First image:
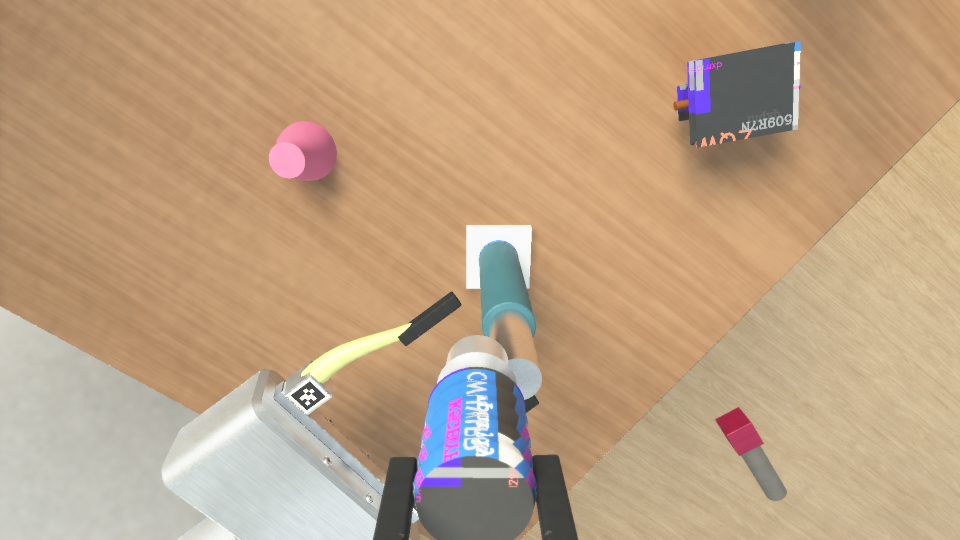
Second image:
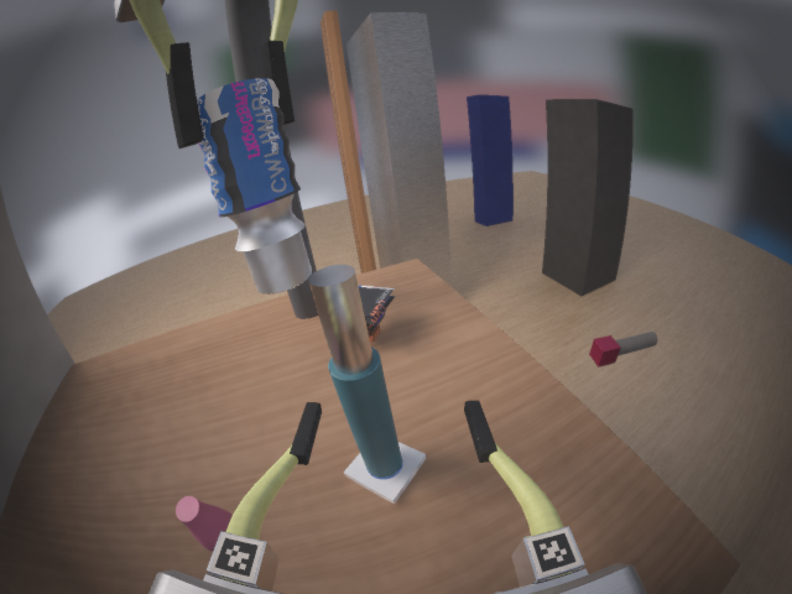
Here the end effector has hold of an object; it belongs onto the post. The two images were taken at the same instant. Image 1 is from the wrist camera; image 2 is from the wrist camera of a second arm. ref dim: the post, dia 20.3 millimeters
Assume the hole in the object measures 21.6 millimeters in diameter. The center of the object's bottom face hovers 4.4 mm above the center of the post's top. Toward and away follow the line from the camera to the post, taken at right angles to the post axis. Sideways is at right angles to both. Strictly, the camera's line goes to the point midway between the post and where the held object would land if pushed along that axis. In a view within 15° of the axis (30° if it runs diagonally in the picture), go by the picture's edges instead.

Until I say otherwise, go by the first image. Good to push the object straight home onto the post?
No. Move the object 15.4 mm right and 12.4 mm to the far side. Then guide it straight on.
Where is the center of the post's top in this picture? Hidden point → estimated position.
(517, 380)
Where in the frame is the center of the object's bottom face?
(477, 362)
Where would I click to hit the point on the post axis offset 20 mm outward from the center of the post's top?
(521, 408)
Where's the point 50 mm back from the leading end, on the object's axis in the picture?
(476, 440)
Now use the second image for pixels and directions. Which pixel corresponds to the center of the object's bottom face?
(284, 279)
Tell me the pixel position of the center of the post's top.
(331, 274)
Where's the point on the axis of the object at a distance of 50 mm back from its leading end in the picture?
(248, 159)
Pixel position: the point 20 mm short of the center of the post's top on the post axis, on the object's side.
(321, 230)
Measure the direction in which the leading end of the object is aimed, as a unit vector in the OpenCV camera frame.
[0.16, 0.85, 0.50]
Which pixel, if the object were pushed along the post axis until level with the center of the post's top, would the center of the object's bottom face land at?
(287, 288)
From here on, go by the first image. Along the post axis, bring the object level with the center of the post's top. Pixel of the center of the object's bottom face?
(477, 357)
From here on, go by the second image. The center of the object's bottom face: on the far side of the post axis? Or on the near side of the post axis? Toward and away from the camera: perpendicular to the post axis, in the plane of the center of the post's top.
near side
